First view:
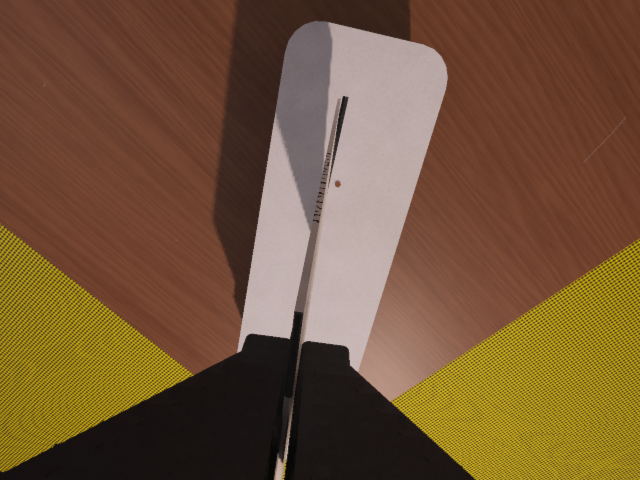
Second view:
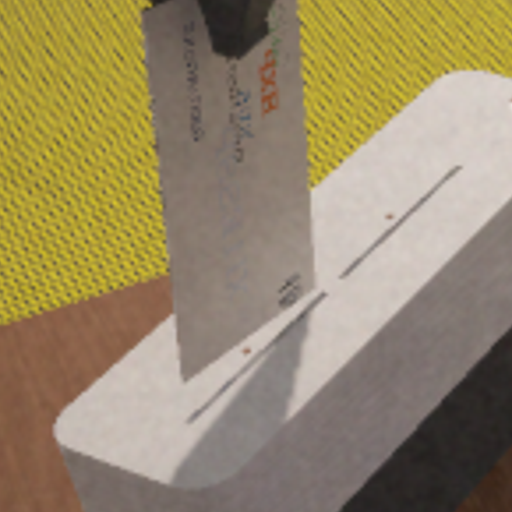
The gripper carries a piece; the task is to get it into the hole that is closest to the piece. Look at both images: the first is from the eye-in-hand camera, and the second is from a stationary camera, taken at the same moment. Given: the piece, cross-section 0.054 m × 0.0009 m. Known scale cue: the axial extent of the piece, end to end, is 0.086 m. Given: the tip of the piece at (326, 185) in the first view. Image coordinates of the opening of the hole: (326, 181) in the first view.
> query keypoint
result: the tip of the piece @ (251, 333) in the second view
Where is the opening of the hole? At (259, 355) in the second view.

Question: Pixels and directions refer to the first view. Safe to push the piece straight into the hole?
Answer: No. Tilt the piece's back end 3° right and 11° up in the image, pivoting on its tip. Turn it 4° clockwise, as seen from its back end. Then guide it straight in.
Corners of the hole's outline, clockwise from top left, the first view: (342, 97), (348, 98), (313, 254), (308, 253)
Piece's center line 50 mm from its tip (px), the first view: (309, 286)
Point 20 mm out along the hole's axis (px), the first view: (325, 197)
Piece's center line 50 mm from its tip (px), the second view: (234, 134)
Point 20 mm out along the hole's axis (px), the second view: (240, 288)
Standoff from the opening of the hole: 6.9 mm
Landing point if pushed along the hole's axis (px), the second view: (258, 356)
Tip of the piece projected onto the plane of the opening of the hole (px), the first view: (327, 180)
